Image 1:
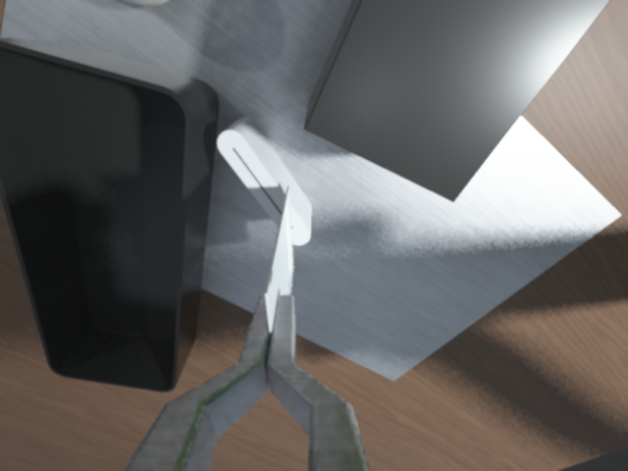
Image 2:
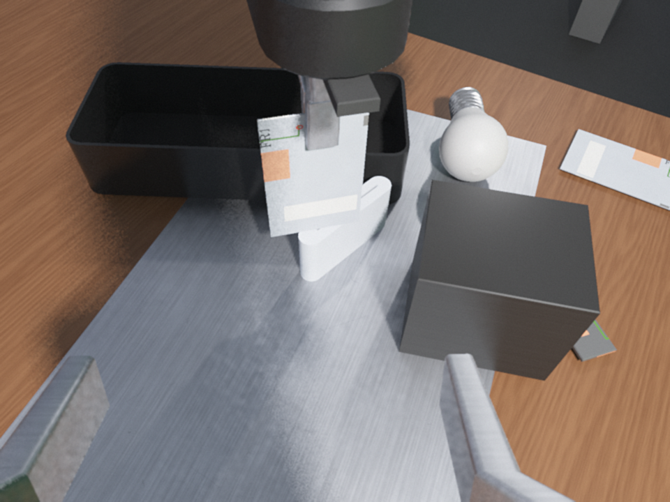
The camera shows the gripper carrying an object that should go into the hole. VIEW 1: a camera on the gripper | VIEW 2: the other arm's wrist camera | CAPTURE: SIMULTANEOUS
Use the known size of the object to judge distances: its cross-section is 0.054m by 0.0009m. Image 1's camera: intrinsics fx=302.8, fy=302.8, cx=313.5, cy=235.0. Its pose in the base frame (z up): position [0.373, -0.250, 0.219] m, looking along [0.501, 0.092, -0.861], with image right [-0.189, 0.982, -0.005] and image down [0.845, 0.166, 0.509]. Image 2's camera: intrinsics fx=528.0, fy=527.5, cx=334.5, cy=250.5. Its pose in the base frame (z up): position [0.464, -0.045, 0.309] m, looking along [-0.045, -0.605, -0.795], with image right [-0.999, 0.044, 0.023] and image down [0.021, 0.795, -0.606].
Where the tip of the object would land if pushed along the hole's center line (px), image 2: (315, 228)
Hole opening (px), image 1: (264, 191)

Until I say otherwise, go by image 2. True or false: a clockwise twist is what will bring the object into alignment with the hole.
False

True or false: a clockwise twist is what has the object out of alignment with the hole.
True

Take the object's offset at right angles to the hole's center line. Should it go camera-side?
No.

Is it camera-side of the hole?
Yes.
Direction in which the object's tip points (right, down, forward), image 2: [-0.02, 0.61, 0.79]
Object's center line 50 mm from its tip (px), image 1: (282, 285)
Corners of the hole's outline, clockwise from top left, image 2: (317, 228), (376, 185), (377, 186), (318, 229)

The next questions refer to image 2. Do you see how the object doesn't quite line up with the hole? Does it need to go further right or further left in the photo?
It needs to go further right.

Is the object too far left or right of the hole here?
left
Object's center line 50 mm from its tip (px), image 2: (314, 168)
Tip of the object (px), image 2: (315, 228)
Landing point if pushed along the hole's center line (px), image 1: (290, 229)
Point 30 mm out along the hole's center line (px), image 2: (350, 171)
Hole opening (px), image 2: (348, 206)
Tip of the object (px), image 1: (290, 229)
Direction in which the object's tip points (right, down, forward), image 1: [0.01, -0.51, 0.86]

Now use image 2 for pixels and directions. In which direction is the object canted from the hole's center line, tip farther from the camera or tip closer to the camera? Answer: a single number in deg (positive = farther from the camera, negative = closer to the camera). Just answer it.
0.0

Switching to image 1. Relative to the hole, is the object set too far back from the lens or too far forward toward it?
Too far back from the lens, 19.3 mm.

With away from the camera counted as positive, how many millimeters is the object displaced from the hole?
19.3 mm
